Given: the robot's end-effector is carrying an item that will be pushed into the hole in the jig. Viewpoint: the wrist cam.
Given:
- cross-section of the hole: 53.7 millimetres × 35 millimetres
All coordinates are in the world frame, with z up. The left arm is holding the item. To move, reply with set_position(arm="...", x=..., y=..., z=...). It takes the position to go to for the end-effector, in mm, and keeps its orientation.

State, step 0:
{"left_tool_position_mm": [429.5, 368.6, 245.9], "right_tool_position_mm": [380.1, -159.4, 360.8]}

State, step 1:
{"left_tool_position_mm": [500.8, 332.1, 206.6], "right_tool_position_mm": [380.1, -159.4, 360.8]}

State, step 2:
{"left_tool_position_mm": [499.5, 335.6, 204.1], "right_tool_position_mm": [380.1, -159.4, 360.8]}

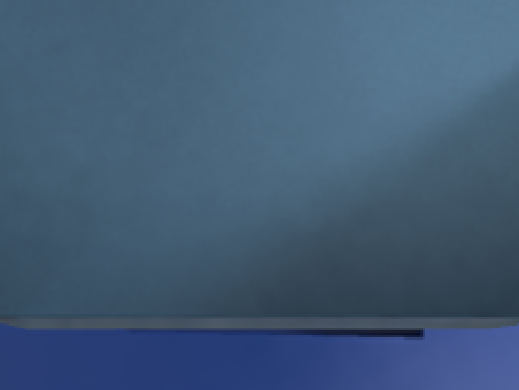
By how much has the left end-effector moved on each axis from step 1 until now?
[-1.3, 3.5, -2.5]
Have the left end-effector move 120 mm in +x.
set_position(arm="left", x=619.5, y=335.6, z=204.1)
